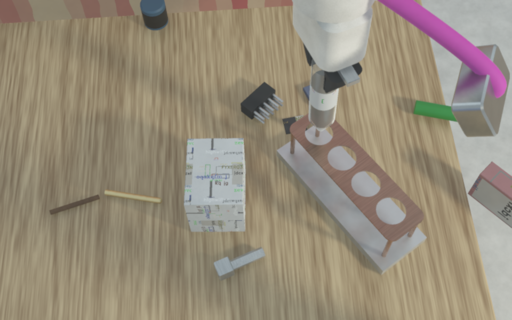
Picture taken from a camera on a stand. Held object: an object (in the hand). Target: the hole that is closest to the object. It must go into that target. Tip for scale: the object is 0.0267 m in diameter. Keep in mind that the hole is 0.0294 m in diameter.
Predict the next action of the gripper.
It's lined up and straight, so push it straight in.
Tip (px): (320, 128)
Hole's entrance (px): (319, 132)
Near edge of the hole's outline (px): (317, 144)
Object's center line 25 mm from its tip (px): (321, 116)
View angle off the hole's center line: 31 deg
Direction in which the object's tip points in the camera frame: [0.05, 0.46, 0.89]
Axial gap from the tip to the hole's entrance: 0.78 cm
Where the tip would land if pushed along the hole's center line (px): (320, 132)
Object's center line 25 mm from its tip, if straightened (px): (322, 115)
